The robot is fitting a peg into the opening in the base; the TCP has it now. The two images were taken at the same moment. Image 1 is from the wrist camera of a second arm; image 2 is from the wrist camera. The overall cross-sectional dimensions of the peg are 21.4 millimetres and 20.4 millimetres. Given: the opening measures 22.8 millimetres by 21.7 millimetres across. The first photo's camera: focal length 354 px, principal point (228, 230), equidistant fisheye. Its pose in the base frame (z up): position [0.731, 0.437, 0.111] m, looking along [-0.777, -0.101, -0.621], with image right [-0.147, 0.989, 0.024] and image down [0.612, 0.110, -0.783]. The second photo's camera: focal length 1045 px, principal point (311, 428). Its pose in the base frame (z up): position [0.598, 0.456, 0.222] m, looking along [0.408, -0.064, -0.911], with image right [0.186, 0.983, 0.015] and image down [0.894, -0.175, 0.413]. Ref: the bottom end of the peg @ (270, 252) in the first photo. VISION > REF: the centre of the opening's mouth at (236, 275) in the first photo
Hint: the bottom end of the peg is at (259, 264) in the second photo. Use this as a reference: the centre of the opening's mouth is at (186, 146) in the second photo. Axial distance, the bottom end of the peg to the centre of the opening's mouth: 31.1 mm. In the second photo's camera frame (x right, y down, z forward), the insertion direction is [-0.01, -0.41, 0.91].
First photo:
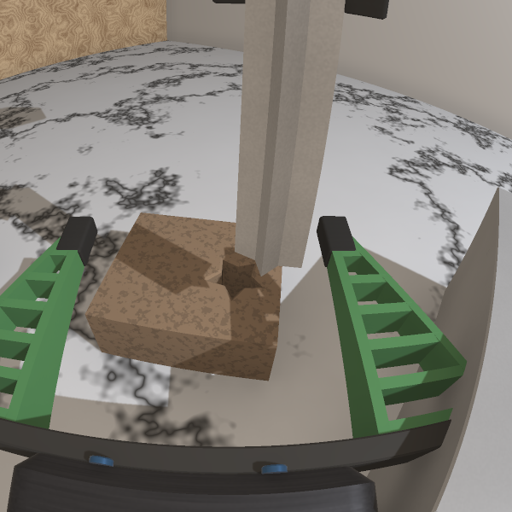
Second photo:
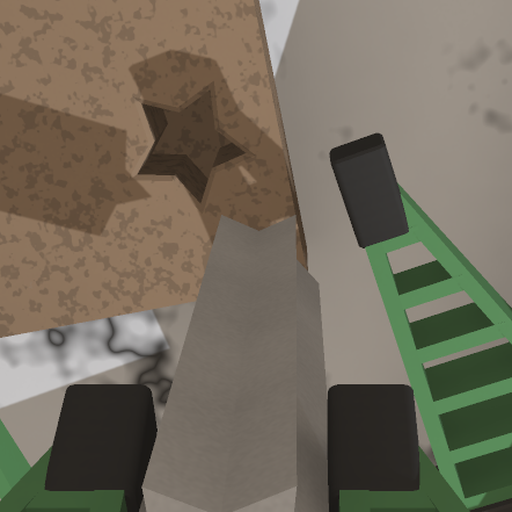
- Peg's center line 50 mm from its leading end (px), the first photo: (288, 95)
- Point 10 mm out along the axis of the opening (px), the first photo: (237, 258)
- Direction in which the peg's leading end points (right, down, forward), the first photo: [-0.02, 0.79, 0.62]
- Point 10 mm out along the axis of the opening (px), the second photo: (181, 155)
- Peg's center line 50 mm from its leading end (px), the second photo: (248, 361)
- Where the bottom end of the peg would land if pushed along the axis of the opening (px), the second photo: (264, 224)
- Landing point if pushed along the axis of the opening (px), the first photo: (261, 314)
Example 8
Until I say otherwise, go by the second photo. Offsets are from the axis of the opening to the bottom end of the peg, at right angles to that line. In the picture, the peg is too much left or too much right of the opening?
Too much right
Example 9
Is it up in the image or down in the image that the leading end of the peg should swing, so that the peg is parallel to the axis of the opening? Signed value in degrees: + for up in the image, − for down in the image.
0
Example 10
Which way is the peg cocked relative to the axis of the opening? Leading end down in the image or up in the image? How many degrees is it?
0 deg
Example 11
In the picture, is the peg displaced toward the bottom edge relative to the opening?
Yes
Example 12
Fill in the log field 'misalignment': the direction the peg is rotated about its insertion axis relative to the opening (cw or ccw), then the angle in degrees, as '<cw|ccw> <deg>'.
cw 11
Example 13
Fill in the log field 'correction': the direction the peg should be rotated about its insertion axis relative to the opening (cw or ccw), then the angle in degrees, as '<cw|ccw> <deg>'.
ccw 11
